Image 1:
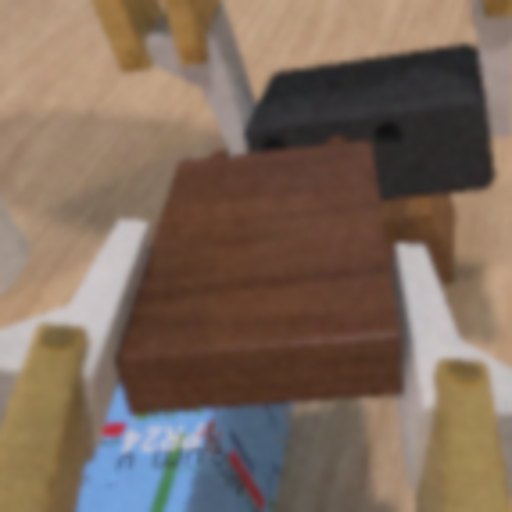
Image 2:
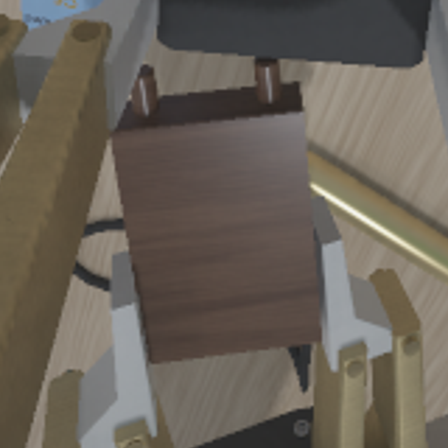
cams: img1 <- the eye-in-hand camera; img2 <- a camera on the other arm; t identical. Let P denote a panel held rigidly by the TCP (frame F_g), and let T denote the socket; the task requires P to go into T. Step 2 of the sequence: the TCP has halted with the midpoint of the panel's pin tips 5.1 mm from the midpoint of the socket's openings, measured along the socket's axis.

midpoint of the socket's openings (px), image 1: x=330, y=141
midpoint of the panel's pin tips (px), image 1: x=279, y=152
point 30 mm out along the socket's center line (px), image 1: x=311, y=211
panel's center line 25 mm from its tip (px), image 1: x=274, y=207
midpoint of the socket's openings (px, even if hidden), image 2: x=256, y=43
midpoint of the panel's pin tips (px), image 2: x=203, y=63
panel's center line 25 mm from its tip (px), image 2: x=216, y=162
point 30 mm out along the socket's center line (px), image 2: x=248, y=160
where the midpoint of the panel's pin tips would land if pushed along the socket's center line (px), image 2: x=204, y=42
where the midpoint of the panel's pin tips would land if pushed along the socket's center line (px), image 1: x=283, y=142
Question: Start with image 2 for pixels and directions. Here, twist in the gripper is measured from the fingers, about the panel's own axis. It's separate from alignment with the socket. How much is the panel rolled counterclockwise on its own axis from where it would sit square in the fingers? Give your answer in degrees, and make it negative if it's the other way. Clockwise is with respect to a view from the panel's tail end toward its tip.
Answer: 12
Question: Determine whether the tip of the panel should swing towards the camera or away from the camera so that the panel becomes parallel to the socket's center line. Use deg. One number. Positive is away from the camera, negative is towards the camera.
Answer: -1
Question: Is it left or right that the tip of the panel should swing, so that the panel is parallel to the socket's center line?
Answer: right
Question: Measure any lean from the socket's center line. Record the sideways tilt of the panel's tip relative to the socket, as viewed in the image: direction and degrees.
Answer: Left, 9°
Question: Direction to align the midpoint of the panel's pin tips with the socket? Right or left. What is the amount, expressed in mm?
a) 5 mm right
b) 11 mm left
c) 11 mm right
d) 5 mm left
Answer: c
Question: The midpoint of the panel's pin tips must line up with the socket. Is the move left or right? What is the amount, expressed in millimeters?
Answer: 11 mm right
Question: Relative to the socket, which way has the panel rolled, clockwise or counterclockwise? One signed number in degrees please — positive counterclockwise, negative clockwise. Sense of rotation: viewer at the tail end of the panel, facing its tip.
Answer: -5
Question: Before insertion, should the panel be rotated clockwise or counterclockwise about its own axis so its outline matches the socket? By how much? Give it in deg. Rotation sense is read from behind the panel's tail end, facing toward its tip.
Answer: 5° counterclockwise
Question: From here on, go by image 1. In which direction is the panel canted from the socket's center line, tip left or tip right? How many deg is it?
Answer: 7° left
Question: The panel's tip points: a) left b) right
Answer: a
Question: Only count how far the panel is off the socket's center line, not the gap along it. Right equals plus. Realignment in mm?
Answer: 10 mm
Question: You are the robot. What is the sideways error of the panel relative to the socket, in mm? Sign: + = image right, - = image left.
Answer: -10 mm
